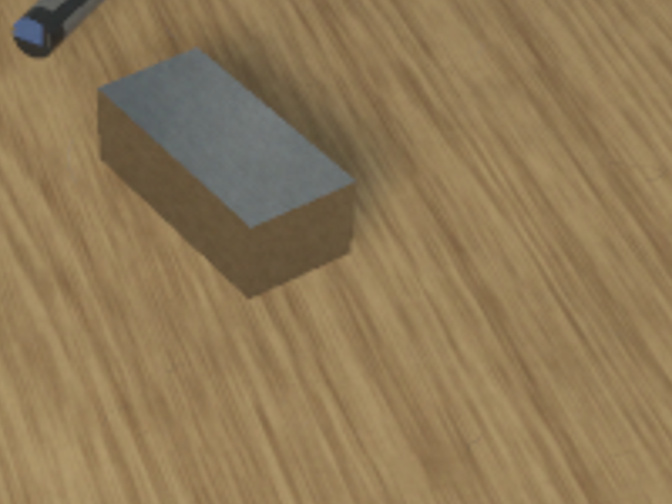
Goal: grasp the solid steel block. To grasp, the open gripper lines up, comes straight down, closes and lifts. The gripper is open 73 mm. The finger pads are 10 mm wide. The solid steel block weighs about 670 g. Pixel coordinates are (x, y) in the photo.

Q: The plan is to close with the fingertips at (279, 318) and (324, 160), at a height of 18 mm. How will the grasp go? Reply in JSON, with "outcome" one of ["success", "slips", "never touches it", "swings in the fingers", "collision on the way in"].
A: {"outcome": "slips"}
